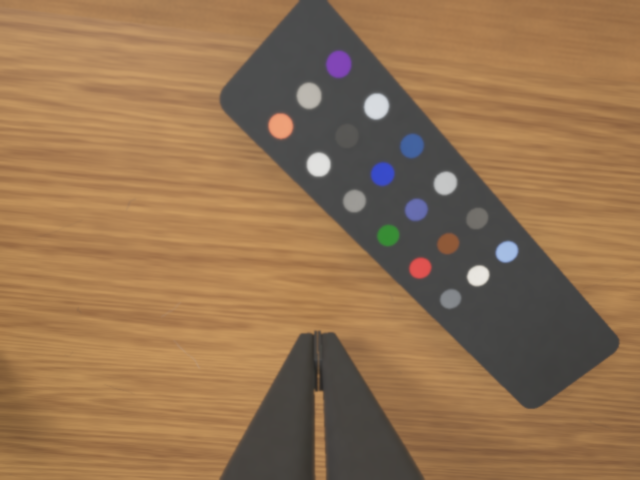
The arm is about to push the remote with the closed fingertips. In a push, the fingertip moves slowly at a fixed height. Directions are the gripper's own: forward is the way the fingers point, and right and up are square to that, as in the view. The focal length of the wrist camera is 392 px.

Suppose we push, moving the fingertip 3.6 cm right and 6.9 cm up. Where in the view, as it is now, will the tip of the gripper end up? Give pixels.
(427, 151)

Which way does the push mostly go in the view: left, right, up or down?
up

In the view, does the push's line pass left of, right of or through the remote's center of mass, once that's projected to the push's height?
Left of it

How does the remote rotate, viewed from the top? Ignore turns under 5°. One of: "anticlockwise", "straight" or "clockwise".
clockwise

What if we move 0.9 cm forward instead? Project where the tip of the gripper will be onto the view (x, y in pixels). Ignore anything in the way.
(317, 332)

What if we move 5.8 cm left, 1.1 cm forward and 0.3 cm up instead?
(168, 326)

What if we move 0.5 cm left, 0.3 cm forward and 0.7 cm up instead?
(302, 323)

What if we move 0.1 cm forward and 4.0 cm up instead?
(315, 241)

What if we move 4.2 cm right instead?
(432, 342)

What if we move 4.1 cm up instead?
(315, 239)

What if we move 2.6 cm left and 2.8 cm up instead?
(241, 274)
